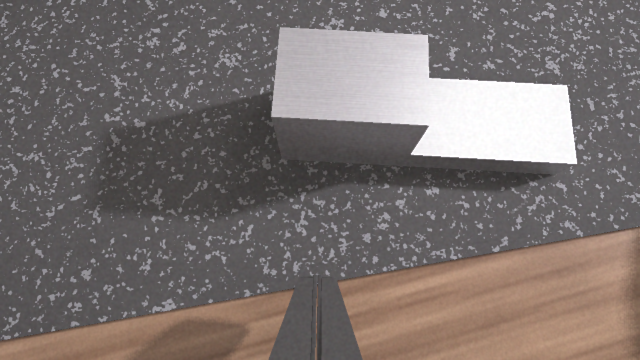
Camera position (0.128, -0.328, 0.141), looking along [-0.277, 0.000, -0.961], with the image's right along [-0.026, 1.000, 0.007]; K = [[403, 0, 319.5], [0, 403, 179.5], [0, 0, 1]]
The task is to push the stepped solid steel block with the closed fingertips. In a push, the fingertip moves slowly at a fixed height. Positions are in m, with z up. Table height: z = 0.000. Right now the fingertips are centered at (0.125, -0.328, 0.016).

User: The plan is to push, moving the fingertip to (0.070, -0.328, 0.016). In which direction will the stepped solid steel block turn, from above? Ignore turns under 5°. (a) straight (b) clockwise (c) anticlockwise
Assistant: b

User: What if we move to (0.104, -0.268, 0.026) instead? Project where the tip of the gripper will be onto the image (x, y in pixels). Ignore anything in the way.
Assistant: (525, 218)

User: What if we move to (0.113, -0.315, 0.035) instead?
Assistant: (369, 241)
